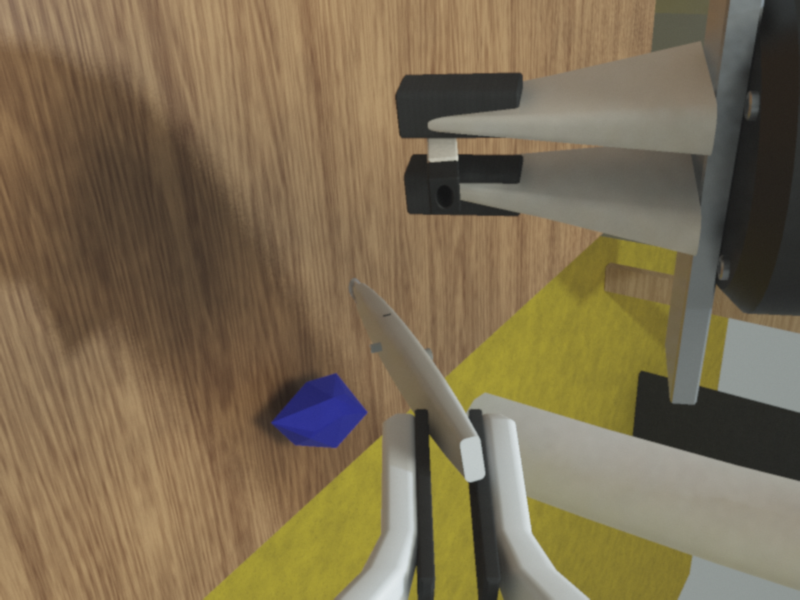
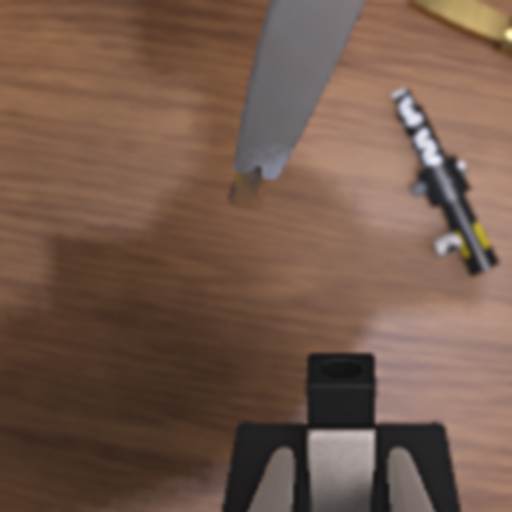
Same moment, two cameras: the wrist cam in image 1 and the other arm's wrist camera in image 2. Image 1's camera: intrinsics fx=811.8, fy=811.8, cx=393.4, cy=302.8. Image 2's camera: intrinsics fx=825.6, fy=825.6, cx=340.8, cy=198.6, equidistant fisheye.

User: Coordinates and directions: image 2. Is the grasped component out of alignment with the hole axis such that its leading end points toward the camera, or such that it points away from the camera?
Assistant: Away
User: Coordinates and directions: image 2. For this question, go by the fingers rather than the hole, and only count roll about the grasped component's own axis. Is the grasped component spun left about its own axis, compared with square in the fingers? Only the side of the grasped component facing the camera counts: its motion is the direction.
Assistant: No
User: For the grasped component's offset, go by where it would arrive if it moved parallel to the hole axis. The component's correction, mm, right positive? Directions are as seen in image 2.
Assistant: 11.0 mm
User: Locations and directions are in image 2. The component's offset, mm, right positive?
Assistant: -11.0 mm
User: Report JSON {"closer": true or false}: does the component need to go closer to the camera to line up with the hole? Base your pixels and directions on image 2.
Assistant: {"closer": true}
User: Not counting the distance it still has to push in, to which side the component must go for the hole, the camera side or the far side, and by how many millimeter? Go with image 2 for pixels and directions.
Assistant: To the camera side, 19.5 mm.
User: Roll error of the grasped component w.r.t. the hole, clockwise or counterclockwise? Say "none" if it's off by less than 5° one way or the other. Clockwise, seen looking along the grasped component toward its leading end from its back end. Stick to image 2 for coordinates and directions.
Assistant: none
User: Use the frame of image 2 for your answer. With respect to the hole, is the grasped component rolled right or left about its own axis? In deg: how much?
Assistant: Right, 2°
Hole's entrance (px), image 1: [444, 196]
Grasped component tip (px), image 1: [355, 288]
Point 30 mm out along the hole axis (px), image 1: [448, 286]
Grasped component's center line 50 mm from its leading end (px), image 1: [421, 385]
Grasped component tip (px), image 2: [244, 201]
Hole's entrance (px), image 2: [341, 368]
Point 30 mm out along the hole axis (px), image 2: [341, 135]
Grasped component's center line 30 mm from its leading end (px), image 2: [310, 17]
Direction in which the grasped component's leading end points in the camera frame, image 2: [-0.31, 0.64, 0.71]
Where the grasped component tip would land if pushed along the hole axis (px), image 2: [249, 275]
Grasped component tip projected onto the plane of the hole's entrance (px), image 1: [359, 255]
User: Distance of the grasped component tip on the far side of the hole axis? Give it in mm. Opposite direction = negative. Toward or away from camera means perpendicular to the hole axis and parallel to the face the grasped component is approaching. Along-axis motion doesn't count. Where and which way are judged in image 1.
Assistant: 14.8
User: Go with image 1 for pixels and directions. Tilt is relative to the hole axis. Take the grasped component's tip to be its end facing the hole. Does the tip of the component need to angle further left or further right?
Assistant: Further right
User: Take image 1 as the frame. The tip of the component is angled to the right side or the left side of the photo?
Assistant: It is angled to the left side.
